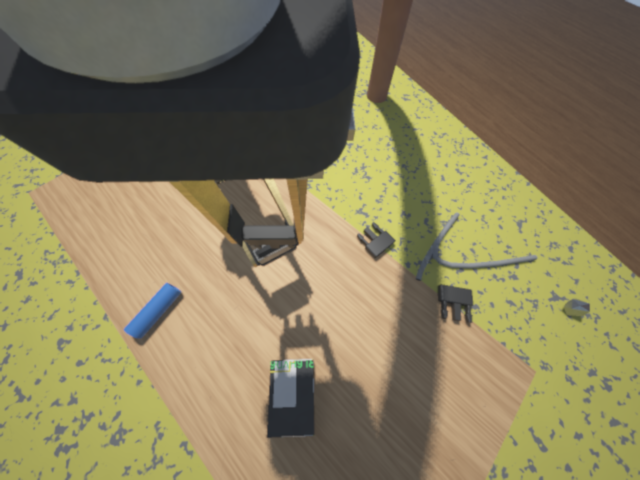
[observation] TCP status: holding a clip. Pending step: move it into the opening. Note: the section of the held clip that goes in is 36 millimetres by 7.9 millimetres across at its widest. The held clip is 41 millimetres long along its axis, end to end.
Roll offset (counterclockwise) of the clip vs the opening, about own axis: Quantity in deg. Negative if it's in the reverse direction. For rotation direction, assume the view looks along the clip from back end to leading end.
-28
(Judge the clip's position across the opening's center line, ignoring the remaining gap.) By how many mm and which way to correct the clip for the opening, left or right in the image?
2.9 mm left
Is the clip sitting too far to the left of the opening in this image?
No
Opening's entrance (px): (274, 246)
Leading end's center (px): (275, 244)
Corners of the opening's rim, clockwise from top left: (254, 251), (289, 233), (293, 241), (258, 259)
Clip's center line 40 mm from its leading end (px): (269, 232)
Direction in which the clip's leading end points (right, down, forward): [-0.06, 0.24, 0.97]
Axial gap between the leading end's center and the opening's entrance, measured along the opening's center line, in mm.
Hard to tell from nearly end-on: probably 4 to 28 mm. A look from the side would settle it.
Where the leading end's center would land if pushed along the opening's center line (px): (277, 247)
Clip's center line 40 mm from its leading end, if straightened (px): (271, 233)
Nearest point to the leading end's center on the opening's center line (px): (272, 243)
